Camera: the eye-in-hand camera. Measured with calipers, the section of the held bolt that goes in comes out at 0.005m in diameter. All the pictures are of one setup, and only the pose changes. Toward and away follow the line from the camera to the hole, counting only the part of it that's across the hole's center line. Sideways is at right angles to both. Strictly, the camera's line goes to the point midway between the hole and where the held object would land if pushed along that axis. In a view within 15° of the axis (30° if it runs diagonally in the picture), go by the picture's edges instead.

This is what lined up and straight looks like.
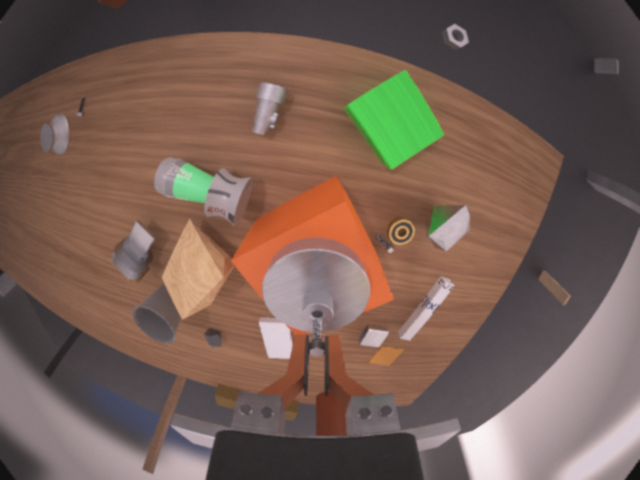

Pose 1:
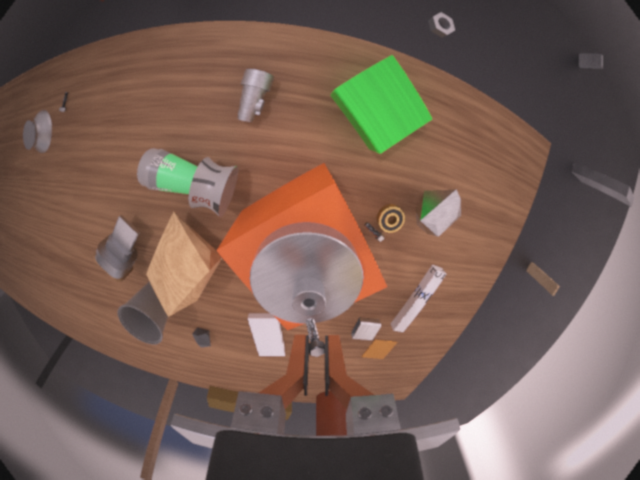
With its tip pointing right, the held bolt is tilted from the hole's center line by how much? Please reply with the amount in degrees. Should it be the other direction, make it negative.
-8
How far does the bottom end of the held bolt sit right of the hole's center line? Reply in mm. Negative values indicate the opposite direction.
0
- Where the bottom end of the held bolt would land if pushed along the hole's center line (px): [309, 317]

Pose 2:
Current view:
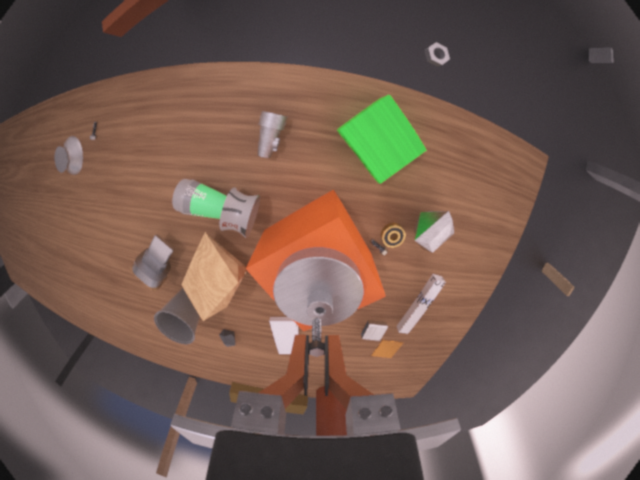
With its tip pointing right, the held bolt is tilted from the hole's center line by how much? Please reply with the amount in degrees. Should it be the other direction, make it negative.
-1
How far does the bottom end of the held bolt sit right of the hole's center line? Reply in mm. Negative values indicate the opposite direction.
-2
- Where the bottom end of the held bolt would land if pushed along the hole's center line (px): [317, 289]

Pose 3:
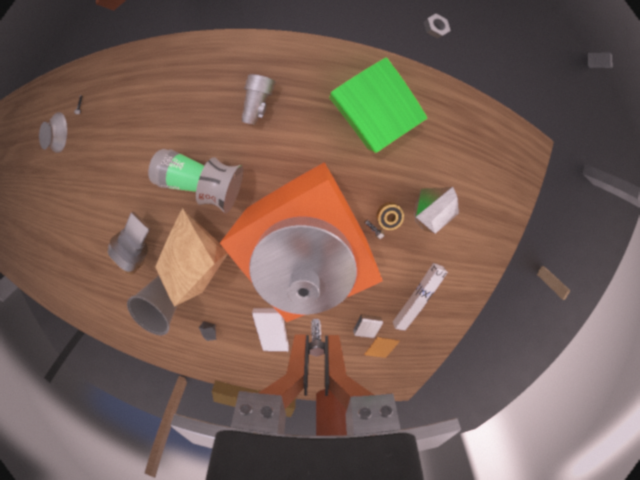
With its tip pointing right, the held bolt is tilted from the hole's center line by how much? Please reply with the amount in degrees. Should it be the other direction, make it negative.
-2
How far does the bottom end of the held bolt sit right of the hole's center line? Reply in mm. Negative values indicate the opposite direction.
8
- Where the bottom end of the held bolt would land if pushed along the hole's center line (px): [315, 307]

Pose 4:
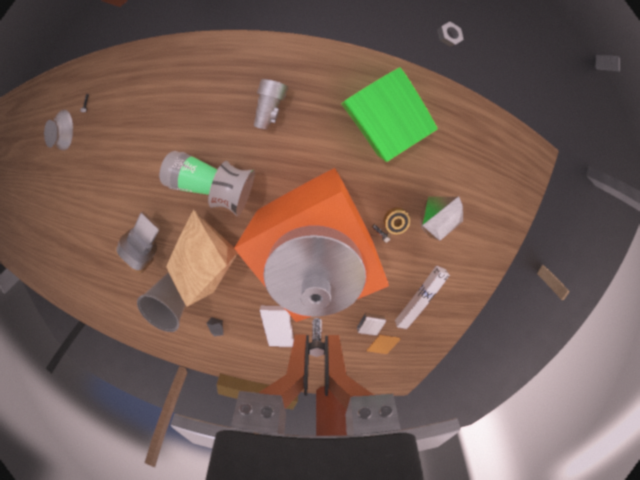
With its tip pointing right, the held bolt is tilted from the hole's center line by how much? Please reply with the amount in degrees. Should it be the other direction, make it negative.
0
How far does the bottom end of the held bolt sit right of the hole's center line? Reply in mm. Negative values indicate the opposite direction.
1
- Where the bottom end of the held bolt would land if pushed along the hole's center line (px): [317, 300]

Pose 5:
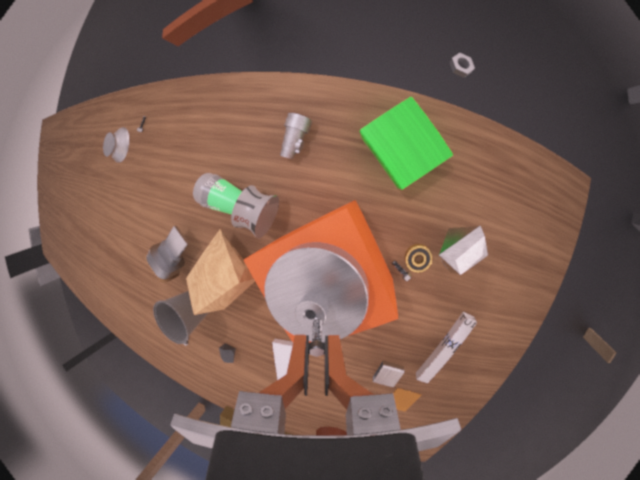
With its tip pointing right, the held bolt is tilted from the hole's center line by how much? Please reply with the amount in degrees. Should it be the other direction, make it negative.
-16
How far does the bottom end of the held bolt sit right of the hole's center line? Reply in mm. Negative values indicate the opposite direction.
5
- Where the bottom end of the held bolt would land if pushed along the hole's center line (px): [318, 318]

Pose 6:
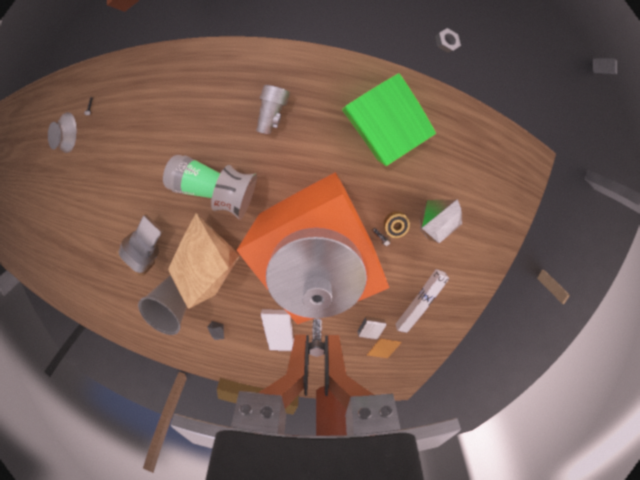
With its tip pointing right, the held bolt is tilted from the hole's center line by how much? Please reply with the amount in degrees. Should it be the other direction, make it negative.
0
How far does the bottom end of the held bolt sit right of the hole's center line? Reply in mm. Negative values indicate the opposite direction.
0
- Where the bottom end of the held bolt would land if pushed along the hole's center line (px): [317, 300]

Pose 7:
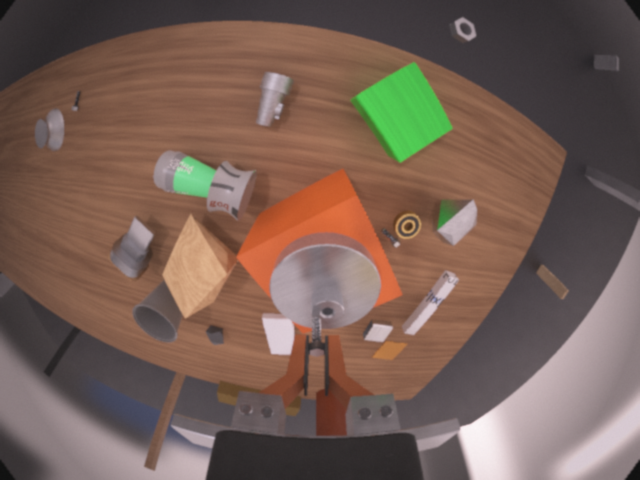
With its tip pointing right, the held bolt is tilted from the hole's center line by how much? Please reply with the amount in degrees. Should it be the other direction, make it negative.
-1
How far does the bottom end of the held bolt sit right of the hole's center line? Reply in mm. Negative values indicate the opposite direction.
-6
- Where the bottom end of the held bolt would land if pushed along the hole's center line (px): [316, 316]
